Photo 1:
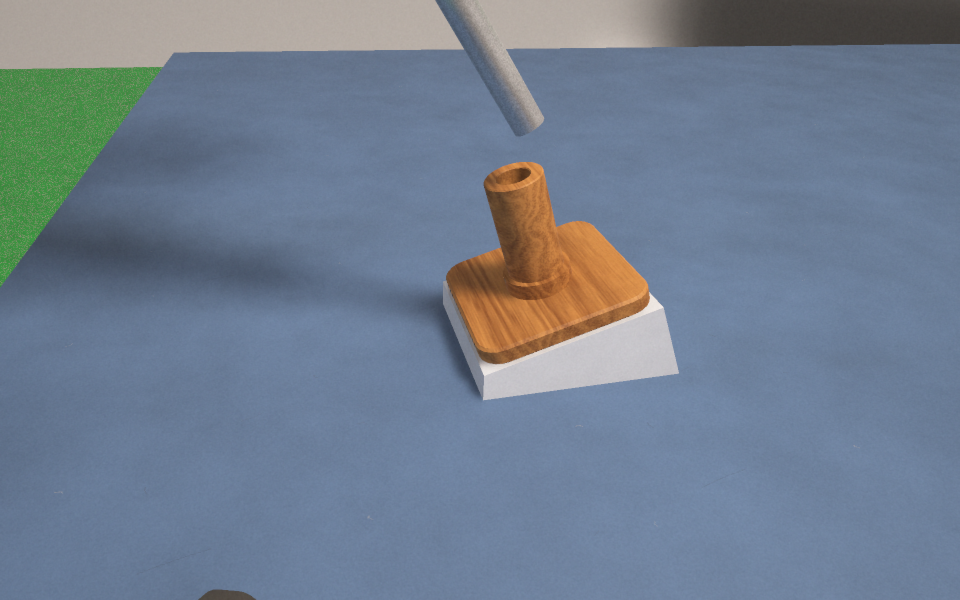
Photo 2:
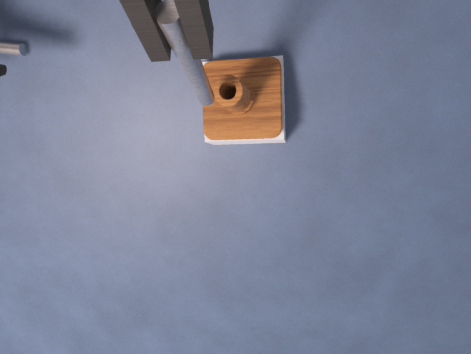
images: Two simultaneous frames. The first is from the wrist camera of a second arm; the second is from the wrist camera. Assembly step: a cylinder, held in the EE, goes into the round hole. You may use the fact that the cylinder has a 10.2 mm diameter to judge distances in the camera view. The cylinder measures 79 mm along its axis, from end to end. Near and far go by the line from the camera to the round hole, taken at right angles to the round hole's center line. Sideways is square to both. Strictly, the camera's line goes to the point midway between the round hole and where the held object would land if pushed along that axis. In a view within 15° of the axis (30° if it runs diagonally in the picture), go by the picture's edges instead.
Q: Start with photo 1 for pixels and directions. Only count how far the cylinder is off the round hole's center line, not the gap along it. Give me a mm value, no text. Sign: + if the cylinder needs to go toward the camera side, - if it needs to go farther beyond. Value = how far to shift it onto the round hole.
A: -7.8

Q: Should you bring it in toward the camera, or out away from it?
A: Out away from it

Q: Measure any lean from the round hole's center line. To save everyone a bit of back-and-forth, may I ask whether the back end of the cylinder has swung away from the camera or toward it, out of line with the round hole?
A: Away

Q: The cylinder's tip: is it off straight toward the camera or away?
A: Toward, by 2.1°.

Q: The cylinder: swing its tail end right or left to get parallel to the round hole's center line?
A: right

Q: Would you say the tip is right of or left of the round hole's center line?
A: right
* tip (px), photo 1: (529, 126)
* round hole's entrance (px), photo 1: (512, 175)
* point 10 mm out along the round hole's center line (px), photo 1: (505, 147)
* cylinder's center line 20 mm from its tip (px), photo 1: (496, 68)
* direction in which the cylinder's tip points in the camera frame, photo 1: [0.52, 0.71, 0.47]
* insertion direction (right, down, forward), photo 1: [0.25, 0.79, 0.56]
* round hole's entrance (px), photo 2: (227, 90)
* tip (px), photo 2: (206, 98)
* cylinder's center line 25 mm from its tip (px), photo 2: (198, 79)
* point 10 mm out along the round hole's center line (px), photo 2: (224, 88)
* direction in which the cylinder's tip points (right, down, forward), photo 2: [0.10, 0.17, 0.98]
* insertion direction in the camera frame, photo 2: [0.19, -0.10, 0.98]
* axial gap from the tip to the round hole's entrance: 17.8 mm
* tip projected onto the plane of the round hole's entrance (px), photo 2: (214, 101)
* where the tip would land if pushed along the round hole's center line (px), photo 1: (541, 178)
